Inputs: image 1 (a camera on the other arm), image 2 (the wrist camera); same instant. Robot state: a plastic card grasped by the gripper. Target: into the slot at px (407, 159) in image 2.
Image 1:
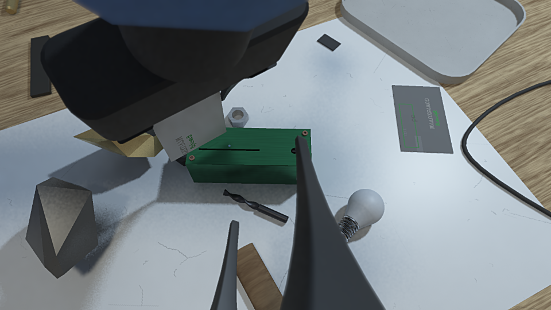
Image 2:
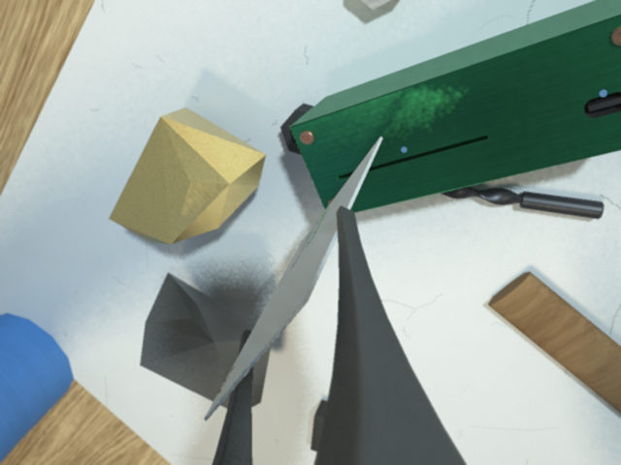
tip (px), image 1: [199, 146]
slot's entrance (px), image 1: [229, 149]
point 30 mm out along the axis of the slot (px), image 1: [225, 132]
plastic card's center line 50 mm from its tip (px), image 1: [189, 117]
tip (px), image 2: [338, 194]
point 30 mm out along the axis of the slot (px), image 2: [387, 195]
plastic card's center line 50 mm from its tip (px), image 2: [296, 276]
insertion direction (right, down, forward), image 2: [0.35, -0.47, 0.81]
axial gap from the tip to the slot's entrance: 10 mm
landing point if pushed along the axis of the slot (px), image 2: [346, 183]
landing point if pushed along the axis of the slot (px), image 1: [201, 151]

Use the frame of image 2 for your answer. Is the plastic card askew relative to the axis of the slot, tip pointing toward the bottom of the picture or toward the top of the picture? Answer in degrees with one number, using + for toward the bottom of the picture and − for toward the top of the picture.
-3

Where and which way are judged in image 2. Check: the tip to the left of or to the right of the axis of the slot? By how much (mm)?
left, 21 mm

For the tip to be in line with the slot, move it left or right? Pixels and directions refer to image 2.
right

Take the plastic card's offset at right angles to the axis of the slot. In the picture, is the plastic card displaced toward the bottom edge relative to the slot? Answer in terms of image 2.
Yes

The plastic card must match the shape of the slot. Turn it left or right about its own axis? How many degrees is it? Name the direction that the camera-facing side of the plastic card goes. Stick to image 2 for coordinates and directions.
right, 35 degrees
